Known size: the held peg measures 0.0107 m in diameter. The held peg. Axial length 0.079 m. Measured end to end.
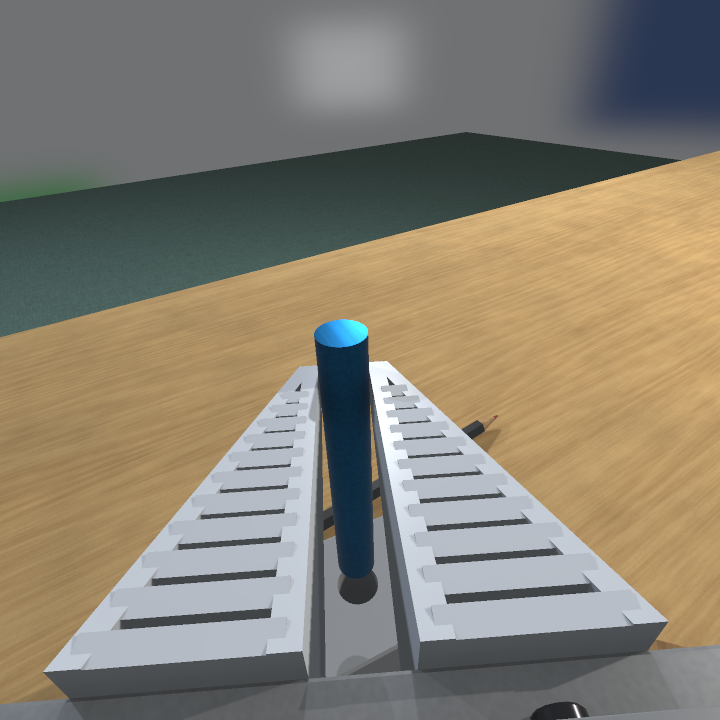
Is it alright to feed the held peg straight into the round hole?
Yes. It's lined up and straight, so slide it straight in.
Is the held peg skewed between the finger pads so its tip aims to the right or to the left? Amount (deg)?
0 degrees
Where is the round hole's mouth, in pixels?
[357, 583]
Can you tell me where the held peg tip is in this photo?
[356, 561]
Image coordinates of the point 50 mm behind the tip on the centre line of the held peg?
[348, 438]
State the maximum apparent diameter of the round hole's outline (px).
41 px
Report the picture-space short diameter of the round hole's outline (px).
39 px
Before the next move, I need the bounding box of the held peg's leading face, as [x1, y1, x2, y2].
[338, 545, 374, 578]
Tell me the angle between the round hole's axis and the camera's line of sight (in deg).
30 degrees
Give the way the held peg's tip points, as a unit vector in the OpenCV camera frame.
[0.04, 0.82, 0.57]
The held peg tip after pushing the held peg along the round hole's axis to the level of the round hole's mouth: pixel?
[357, 583]
